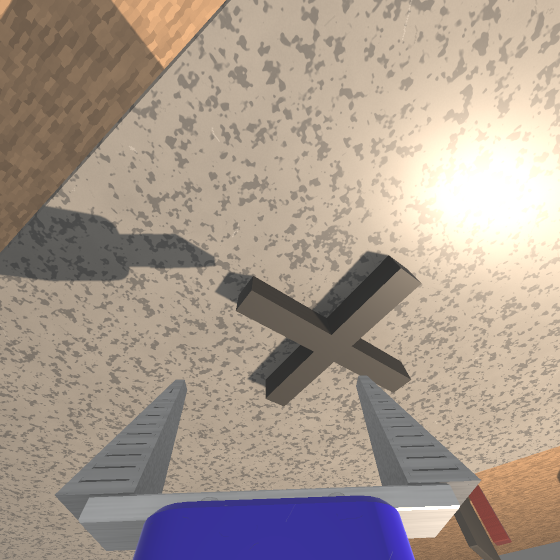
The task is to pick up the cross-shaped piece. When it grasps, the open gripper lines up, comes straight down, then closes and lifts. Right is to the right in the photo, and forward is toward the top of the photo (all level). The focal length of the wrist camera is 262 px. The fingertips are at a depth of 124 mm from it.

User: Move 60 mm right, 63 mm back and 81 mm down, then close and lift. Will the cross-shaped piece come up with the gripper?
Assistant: Yes.
